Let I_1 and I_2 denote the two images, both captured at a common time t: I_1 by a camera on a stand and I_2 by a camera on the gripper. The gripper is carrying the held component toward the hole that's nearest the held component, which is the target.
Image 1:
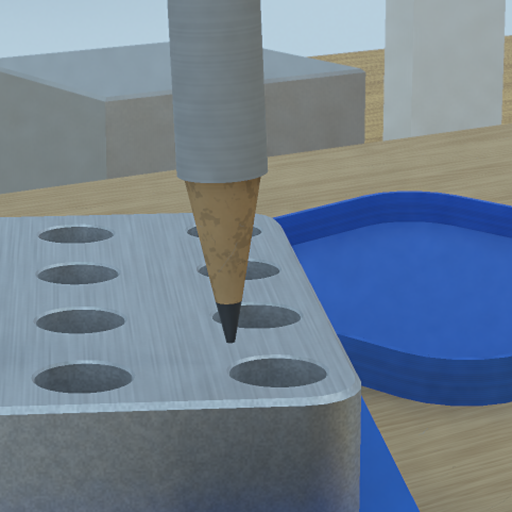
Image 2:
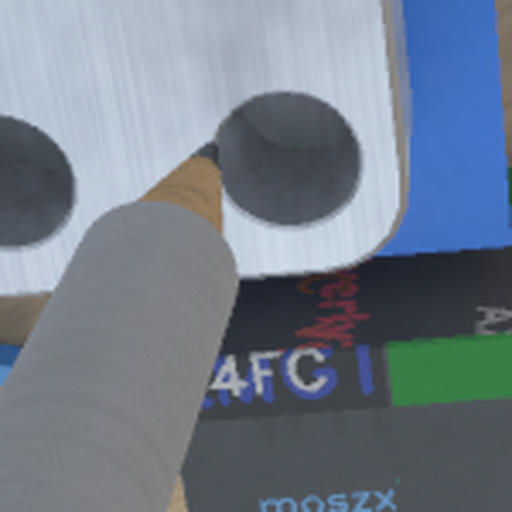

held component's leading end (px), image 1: (230, 341)
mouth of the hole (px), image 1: (277, 370)
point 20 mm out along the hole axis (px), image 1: (278, 266)
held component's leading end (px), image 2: (210, 148)
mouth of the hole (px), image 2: (287, 162)
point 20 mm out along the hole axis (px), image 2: (273, 233)
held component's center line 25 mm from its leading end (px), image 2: (171, 241)
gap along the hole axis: 4.4 mm
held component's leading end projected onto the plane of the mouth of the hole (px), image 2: (215, 133)
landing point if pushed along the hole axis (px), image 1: (230, 364)
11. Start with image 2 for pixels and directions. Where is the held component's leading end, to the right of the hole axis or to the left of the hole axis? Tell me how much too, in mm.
9.5 mm left
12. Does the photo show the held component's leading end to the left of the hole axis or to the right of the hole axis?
left
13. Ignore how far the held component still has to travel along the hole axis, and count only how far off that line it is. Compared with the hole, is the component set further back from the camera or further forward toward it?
Further forward
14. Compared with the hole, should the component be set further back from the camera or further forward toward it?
Further back
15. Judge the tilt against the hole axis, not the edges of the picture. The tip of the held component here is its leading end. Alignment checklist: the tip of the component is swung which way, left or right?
right
